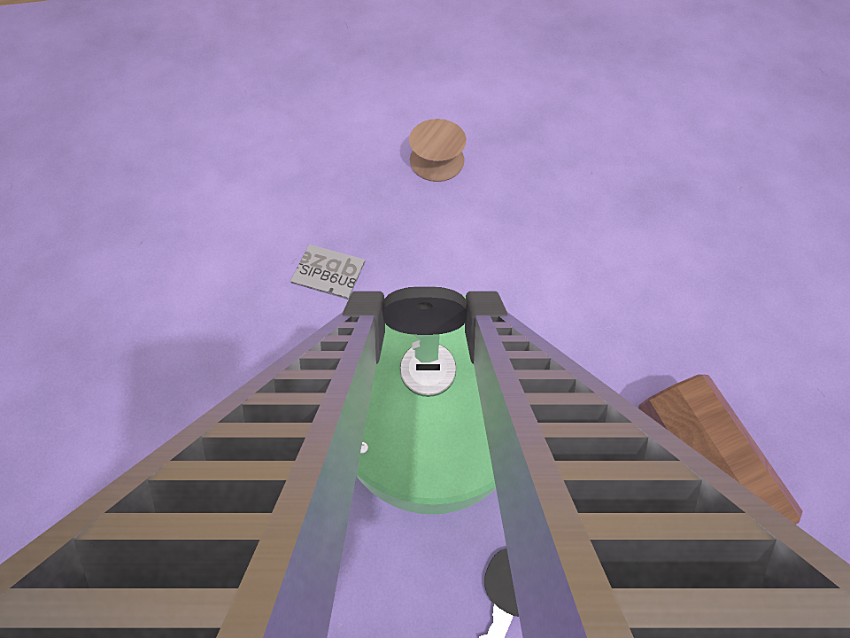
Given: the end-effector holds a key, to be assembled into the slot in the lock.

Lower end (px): (424, 359)
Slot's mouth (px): (428, 367)
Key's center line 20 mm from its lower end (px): (424, 335)
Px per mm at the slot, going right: 2.6
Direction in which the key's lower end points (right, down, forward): [0.00, 0.44, 0.90]
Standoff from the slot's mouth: 20.7 mm
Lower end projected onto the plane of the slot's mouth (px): (424, 380)
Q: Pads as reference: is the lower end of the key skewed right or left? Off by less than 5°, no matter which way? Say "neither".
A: neither
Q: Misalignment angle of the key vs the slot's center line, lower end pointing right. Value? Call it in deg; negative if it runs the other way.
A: 0
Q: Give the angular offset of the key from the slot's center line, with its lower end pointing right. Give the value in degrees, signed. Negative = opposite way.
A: 0
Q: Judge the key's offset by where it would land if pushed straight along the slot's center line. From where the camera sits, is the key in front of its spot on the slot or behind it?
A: in front
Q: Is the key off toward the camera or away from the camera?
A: toward the camera
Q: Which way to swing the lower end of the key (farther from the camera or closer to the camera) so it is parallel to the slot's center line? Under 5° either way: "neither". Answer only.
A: neither
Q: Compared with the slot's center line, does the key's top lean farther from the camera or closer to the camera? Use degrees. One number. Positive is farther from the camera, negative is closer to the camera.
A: 0
